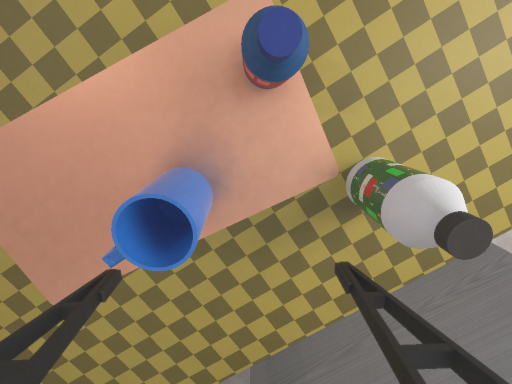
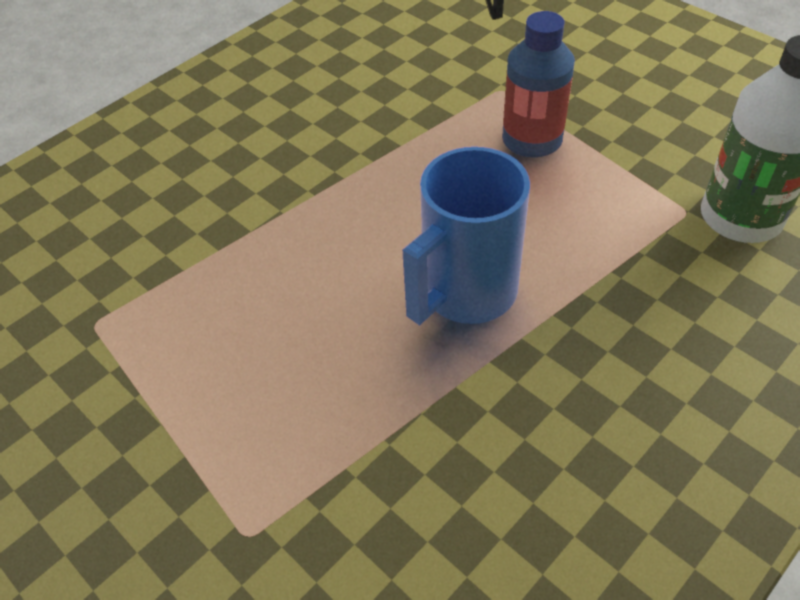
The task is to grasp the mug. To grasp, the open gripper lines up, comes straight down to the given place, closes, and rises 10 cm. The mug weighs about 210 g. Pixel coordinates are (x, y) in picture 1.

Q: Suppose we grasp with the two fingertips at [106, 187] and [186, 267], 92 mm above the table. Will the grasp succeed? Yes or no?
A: Yes
